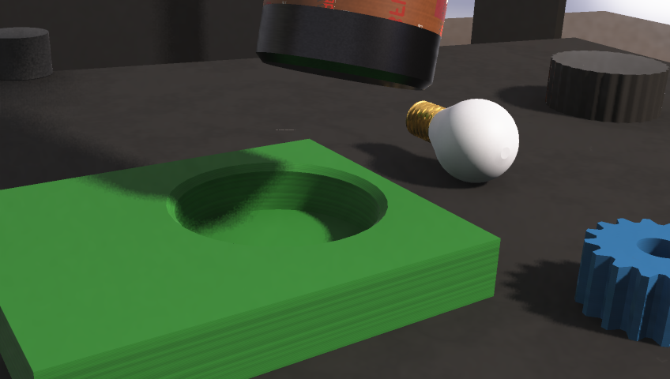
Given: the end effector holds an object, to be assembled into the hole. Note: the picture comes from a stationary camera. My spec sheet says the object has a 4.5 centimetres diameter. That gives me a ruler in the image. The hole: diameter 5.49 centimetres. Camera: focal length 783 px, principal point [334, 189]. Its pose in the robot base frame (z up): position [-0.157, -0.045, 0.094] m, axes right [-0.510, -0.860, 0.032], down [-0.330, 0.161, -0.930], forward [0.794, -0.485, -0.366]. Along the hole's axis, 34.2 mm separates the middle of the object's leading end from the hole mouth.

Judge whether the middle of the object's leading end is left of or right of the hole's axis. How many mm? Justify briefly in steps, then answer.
Leading end at [342, 76], hole at [278, 199]
Gap along the axis ≈ 34.2 mm
Pushed straight in, it lands at [338, 201]
Its miss has a component of 60.2 px right
Scale that way ≈ 3.73 px/mm
Offset = 60.2 / 3.73 = 16.1 mm
Answer: Right, 16.1 mm

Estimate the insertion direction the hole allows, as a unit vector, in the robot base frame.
[0.00, 0.00, -1.00]

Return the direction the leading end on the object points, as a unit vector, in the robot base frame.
[-0.15, 0.26, -0.95]

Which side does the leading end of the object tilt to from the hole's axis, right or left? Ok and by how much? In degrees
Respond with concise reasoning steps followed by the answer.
Leading end at [342, 76]
10 mm back along its center line: [349, 36]
If it were straight, that would be at [344, 36]
The difference has a component of 5.9 px right
At about 4.01 px/mm, that's 5.9 / 4.01 = 1.5 mm
Its top leans asin(1.5 / 10) = 9° that way, so its leading end points left
Answer: Left, 9 degrees

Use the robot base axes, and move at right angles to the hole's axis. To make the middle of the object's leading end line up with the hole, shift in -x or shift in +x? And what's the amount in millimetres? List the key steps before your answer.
Move right ≈ -16.1 mm, along [-0.49, -0.87, 0.00]
Move away from the camera ≈ 0.9 mm, along [0.87, -0.49, 0.00]
x: -16.1 × -0.49 + 0.9 × 0.87 = 8.7 mm
Answer: +x, 8.7 mm

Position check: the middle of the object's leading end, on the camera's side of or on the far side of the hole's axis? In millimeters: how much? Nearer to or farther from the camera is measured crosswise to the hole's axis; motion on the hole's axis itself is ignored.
Camera's side, 0.9 mm

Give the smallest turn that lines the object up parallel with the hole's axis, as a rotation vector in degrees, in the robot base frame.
[-15, -9, 0]

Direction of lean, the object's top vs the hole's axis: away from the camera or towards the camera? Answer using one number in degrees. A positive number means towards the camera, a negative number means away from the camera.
-15

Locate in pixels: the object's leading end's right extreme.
[422, 90]

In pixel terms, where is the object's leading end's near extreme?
[350, 74]

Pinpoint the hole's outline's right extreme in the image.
[379, 201]

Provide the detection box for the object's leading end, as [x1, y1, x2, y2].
[262, 61, 422, 90]

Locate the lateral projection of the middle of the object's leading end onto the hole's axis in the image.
[278, 74]
